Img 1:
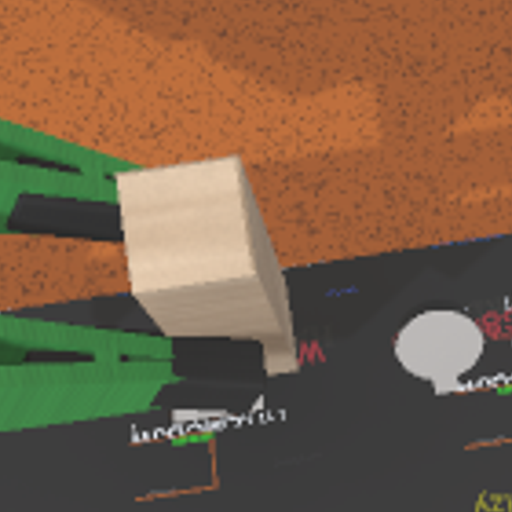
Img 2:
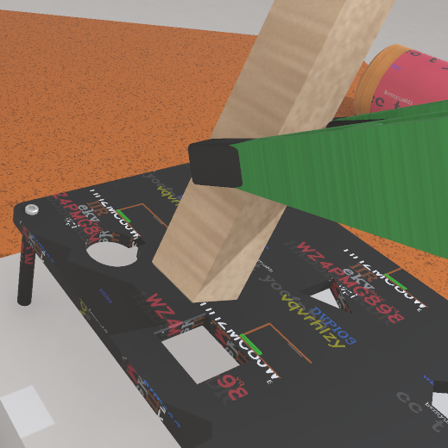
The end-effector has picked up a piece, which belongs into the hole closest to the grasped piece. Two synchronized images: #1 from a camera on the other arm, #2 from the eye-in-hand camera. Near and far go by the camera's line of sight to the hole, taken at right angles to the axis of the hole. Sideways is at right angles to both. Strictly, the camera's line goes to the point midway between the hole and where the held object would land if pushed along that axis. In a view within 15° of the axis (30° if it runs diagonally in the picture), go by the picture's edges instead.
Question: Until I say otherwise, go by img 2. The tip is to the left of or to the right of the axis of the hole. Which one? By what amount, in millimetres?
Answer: Left, 6.0 mm

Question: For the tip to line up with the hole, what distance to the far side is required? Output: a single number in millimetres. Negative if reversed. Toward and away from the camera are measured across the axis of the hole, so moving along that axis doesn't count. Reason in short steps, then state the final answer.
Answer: Img 2: tip at (193, 282), hole at (201, 346)
Img 1: tip at (246, 333), hole at (213, 374)
Let g be the gap along the axis, d the offset away from img 2's camera, and s the offset to the right in img 2
s ≈ -6.0 mm
In img 2 it looks 13.9 mm out along the axis: 0.71 g + 0.7 d + 0.02 s = 13.9
In img 1 it looks 4.6 mm out along the axis: 0.47 g - 0.79 d - 0.39 s = 4.6
Solving: g = 14.2 mm, d = 5.6 mm
Final answer: -5.6

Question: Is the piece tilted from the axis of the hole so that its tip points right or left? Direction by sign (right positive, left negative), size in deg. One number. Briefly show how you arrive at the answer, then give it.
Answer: Tip at (193, 282)
50 mm back along its center line: (283, 101)
If it were straight, that would be at (238, 103)
The difference has a component of 43.4 px right
At about 4.78 px/mm, that's 43.4 / 4.78 = 9.1 mm
Its back end leans asin(9.1 / 50) = 10° that way, so its tip points left
Final answer: -10

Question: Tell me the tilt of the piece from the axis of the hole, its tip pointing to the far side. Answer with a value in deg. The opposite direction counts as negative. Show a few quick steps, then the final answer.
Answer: If it were straight, the piece would be seen about 50° from end-on
It's seen about 66° from end-on
Its back end leans 66 - 50 = 16° to the far side, so its tip points to the near side
Final answer: -16
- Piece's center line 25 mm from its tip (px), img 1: (231, 306)
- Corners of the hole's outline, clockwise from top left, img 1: (163, 340), (254, 326), (263, 408), (170, 422)
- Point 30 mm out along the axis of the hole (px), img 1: (182, 294)
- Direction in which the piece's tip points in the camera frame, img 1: [-0.05, 0.15, 0.99]
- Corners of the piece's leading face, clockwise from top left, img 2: (153, 264), (193, 264), (232, 300), (192, 302)
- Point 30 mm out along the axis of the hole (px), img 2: (228, 253)
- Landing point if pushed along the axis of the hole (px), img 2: (182, 323)
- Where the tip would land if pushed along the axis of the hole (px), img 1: (258, 369)
